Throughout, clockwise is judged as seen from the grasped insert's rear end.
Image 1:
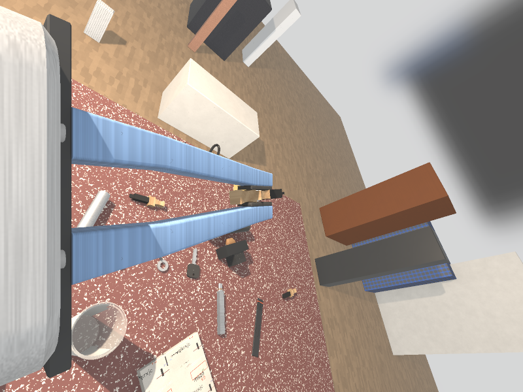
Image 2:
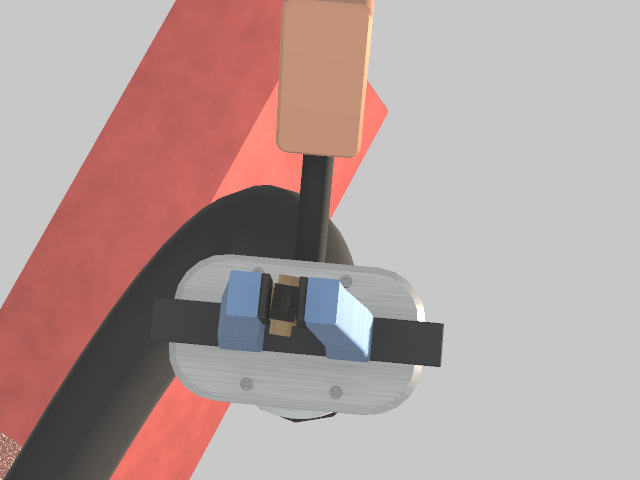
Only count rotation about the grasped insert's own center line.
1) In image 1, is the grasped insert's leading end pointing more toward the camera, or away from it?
away
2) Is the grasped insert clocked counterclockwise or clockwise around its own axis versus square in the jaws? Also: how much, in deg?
counterclockwise, 4°
